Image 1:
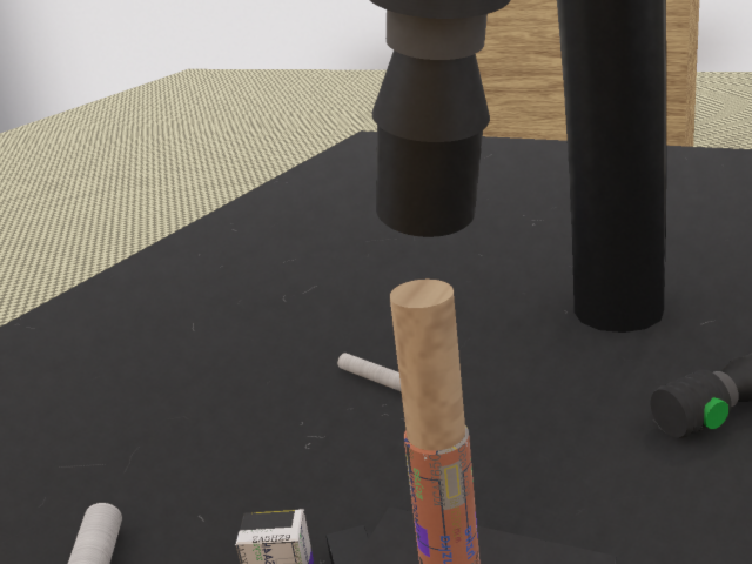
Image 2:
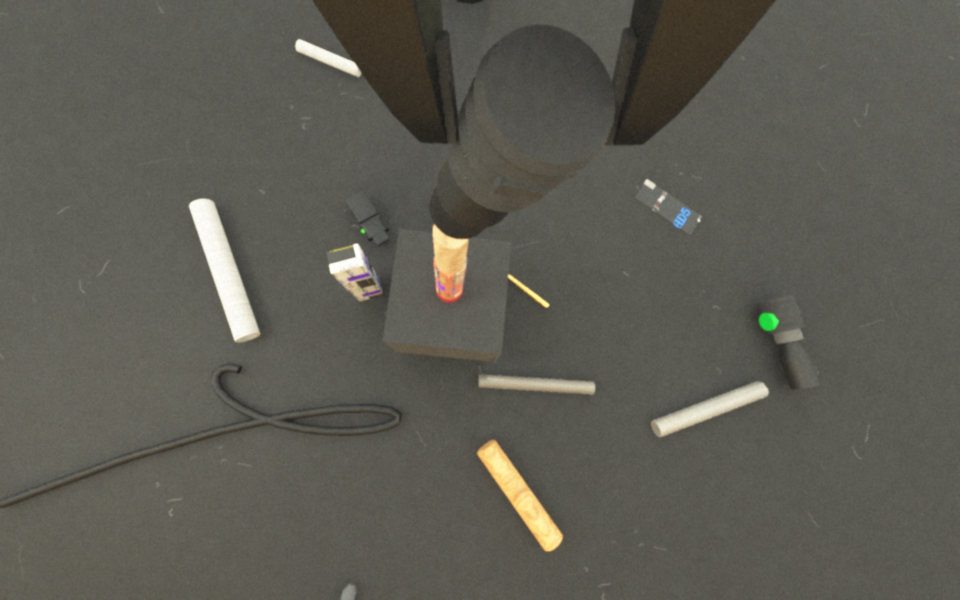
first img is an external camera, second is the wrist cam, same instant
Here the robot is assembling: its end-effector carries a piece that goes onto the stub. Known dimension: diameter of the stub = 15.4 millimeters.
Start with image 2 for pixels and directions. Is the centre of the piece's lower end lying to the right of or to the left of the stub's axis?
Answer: Right
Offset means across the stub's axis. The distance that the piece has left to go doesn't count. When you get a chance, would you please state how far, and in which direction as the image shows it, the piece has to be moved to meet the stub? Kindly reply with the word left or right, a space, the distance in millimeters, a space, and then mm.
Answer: left 2.9 mm
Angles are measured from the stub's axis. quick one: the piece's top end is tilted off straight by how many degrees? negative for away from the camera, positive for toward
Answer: +8°
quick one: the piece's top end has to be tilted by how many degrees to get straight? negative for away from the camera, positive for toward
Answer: -8°
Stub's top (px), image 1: x=421, y=293
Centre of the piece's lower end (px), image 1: x=425, y=210
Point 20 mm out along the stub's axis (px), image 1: x=413, y=216
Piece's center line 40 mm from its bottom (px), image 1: x=435, y=42
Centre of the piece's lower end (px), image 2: x=459, y=209
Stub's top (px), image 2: x=451, y=231
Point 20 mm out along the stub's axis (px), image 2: x=451, y=211
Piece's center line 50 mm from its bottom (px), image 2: x=502, y=155
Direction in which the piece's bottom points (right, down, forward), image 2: [-0.26, 0.06, 0.96]
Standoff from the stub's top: 21.4 mm
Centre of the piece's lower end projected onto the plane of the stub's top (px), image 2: x=458, y=230
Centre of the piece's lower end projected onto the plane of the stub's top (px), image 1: x=433, y=293
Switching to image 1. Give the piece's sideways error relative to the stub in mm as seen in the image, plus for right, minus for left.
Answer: +2.9 mm
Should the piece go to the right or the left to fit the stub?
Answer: It should go to the left.
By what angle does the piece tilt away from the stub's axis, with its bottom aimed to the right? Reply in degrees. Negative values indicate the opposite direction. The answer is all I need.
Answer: -8
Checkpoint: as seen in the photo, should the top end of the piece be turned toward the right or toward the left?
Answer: left
